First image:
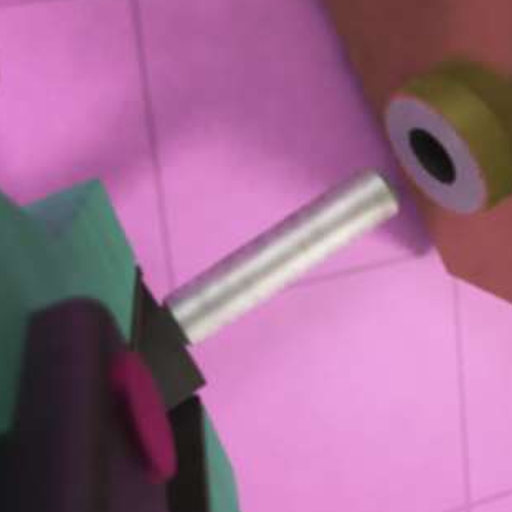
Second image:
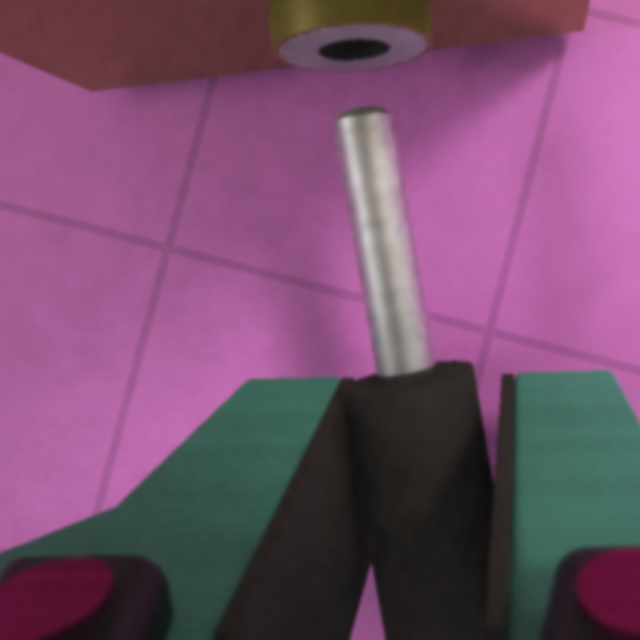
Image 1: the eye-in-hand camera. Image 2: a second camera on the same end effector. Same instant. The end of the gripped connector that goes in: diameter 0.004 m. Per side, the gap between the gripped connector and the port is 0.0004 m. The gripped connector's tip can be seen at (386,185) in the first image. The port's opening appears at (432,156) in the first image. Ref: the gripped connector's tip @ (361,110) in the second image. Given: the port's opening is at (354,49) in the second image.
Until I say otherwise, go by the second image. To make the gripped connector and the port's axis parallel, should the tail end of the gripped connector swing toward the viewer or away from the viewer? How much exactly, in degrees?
5 degrees toward

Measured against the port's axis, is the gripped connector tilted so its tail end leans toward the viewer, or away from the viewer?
away
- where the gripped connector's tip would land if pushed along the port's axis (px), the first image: (431,155)
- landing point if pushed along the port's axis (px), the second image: (354,50)
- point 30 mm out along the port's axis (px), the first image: (69,394)

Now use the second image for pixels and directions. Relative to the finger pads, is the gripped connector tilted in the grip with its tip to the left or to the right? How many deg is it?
8 degrees left
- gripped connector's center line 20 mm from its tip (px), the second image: (412,405)
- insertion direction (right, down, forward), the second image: [-0.12, -0.99, 0.04]
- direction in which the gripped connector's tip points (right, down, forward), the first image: [0.84, -0.54, 0.07]
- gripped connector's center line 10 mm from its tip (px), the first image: (268,263)

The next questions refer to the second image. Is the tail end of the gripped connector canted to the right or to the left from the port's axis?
right

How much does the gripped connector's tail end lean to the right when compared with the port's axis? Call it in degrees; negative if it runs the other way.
4

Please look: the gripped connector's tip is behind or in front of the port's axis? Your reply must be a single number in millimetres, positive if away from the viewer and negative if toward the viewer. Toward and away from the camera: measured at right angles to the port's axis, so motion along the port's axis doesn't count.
0
